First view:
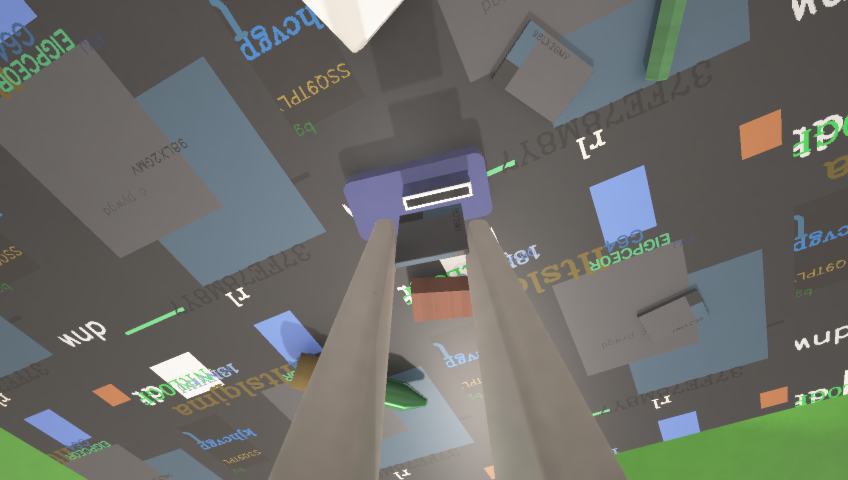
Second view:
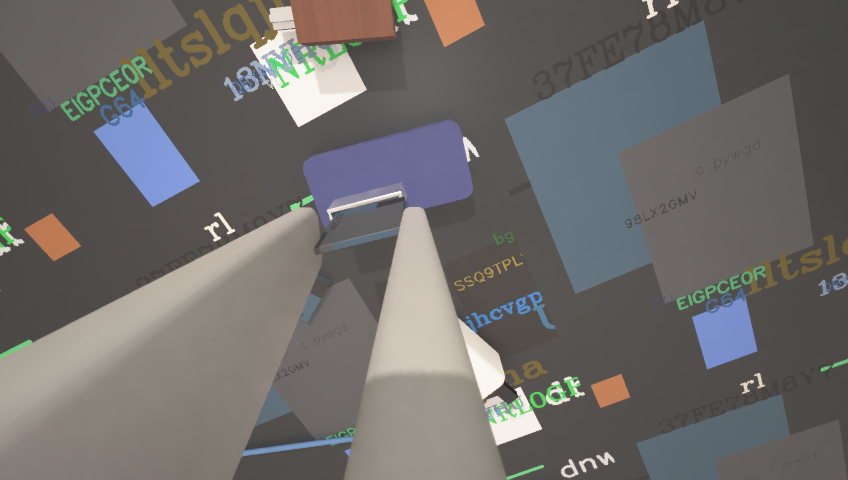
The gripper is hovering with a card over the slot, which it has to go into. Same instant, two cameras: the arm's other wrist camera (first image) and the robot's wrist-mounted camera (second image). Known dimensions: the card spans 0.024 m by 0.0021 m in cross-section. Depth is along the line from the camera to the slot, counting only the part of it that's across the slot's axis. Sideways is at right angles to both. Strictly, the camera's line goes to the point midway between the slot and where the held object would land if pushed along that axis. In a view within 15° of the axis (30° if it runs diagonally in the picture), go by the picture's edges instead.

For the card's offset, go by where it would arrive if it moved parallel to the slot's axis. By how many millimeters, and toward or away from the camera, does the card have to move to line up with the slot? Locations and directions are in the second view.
3.6 mm away from the camera.
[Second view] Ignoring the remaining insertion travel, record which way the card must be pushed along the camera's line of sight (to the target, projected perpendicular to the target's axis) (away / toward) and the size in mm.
Away, 3.6 mm
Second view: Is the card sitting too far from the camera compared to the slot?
No
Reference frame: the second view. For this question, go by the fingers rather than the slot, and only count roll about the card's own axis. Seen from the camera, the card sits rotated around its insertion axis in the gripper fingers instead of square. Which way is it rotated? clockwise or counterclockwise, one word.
counterclockwise
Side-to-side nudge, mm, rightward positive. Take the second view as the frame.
-1.5 mm
